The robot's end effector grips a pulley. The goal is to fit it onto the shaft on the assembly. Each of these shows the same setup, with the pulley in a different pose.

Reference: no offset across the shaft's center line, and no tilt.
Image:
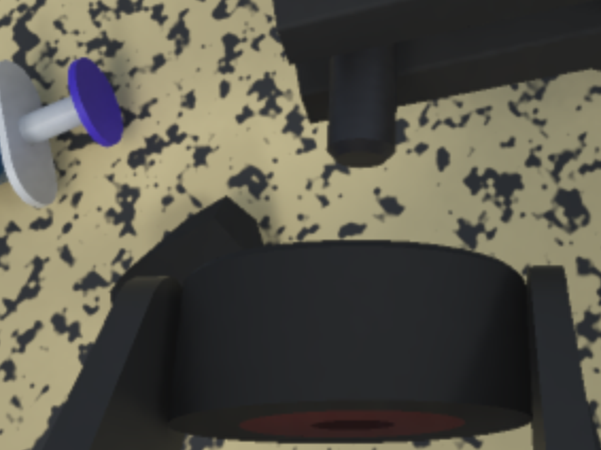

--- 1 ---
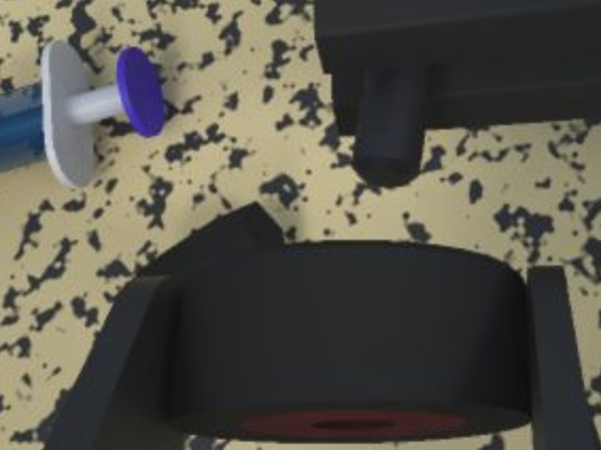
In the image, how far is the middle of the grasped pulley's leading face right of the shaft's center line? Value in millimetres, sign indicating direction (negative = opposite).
-1
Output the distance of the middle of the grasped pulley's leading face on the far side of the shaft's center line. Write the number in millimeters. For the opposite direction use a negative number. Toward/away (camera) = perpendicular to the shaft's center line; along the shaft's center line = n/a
+1

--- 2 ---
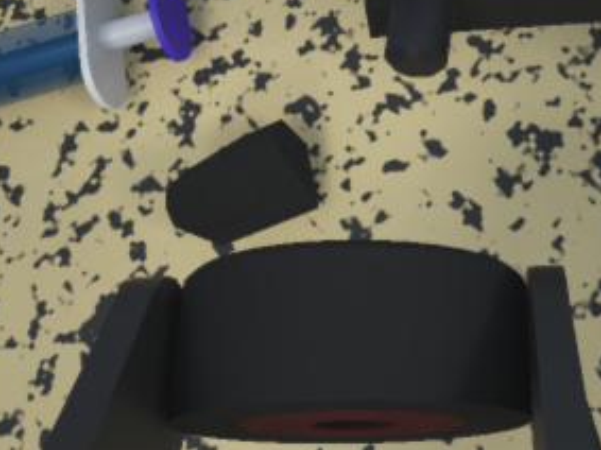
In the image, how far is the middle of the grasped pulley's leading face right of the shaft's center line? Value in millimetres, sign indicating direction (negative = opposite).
-3
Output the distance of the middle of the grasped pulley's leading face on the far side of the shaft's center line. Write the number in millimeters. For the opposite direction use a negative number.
-3

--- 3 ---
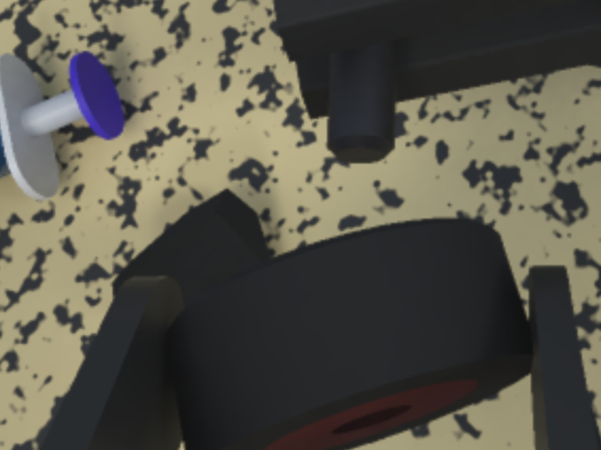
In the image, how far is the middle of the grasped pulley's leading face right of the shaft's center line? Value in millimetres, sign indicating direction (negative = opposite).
-2
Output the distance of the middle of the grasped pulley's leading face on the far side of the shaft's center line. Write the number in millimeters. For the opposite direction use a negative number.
-1

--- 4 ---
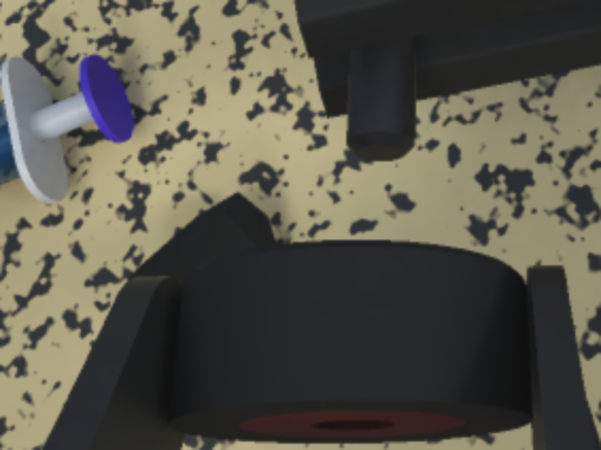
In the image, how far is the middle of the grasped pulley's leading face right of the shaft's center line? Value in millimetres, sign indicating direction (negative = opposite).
-2
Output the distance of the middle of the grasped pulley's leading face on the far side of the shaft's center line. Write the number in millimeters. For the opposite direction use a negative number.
0
